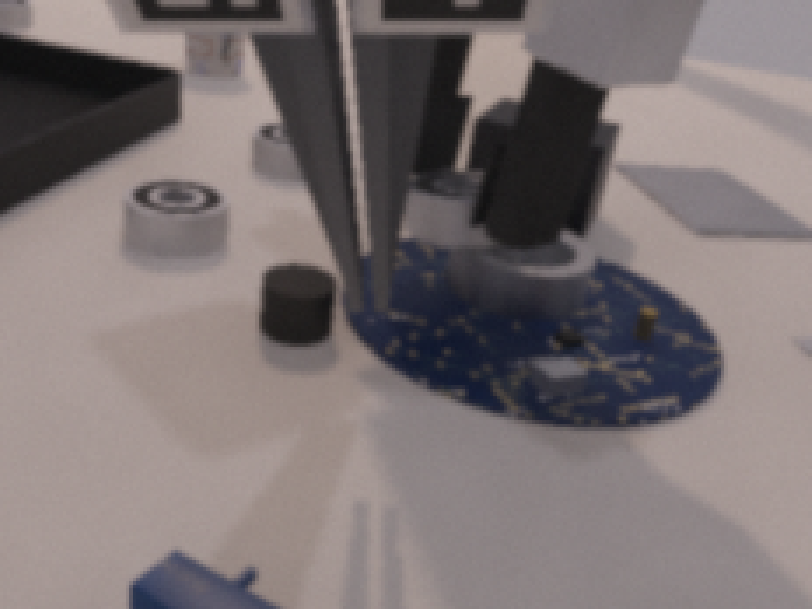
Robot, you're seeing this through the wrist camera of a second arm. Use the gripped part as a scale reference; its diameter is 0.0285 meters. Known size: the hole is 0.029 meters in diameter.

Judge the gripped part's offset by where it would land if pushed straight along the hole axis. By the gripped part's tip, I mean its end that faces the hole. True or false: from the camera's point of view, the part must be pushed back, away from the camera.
True

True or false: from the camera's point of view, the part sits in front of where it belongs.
True

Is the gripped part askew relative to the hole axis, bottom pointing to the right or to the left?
Right

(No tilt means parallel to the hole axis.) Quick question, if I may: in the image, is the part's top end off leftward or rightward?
It is off 6.9° leftward.

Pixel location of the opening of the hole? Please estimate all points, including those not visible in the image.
(523, 243)

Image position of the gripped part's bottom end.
(459, 228)

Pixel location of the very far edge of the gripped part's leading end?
(465, 212)

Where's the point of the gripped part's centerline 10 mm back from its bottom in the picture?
(461, 191)

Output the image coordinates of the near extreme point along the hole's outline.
(521, 264)

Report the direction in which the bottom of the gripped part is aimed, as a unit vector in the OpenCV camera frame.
[-0.03, 0.90, 0.43]

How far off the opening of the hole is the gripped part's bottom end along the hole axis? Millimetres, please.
4 mm

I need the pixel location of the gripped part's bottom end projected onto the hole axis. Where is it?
(527, 228)

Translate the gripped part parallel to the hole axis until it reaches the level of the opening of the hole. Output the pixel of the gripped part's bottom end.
(456, 244)
